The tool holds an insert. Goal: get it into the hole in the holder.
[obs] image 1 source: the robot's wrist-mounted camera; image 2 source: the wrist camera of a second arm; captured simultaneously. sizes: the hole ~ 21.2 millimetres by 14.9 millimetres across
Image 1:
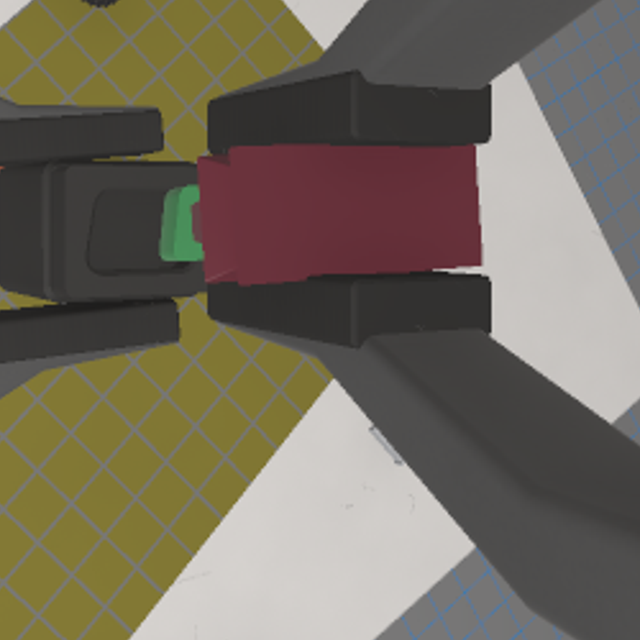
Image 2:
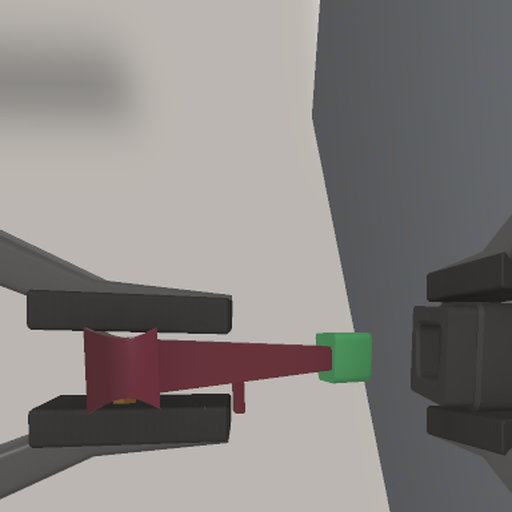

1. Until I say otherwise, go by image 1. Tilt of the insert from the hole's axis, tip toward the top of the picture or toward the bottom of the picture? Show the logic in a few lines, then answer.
Tip at (207, 222)
50 mm back along its center line: (327, 211)
If it were straight, that would be at (373, 226)
The difference has a component of 12.8 px toward the top of the picture
At about 7.48 px/mm, that's 12.8 / 7.48 = 1.7 mm
Its tail end leans asin(1.7 / 50) = 2° that way, so its tip points toward the bottom of the picture
Answer: Down
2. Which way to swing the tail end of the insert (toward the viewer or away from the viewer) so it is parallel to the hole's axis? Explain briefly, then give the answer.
Tip at (207, 222)
50 mm back along its center line: (327, 211)
If it were straight, that would be at (373, 226)
The difference has a component of 44.2 px toward the viewer
At about 6.25 px/mm, that's 44.2 / 6.25 = 7.1 mm
Its tail end leans asin(7.1 / 50) = 8° that way, so its tip points away from the viewer
Answer: Away
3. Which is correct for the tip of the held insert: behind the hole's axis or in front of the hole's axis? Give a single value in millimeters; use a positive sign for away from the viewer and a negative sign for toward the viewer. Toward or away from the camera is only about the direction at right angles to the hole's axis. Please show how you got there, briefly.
Image 1: tip at (207, 222), hole at (143, 230)
Image 2: tip at (361, 355), hole at (427, 352)
Let g be the gap along the axis, d the offset away from image 1's camera, and s the offset downward in image 1
s ≈ -1.8 mm
In image 1 it looks 11.3 mm out along the axis: 0.39 g + 0.92 d + 0.01 s = 11.3
In image 2 it looks 17.3 mm out along the axis: 0.95 g + 0.3 d - 0.03 s = 17.3
Solving: g = 16.5 mm, d = 5.3 mm
Answer: 5.3
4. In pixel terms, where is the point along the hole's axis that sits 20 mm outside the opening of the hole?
(189, 232)
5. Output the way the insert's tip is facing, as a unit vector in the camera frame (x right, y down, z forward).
[-0.32, 0.03, 0.95]
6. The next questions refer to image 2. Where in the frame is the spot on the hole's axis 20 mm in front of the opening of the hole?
(351, 351)
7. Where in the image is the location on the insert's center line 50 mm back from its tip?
(146, 364)
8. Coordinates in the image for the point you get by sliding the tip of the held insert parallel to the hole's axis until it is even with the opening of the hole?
(421, 356)
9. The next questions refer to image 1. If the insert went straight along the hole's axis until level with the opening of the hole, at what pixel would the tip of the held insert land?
(168, 221)
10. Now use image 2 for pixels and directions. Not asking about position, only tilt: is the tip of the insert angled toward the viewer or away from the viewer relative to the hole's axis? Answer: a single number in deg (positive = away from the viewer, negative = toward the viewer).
8
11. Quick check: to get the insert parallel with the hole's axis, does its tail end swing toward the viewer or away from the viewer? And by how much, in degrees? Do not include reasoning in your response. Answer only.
Away, 8°
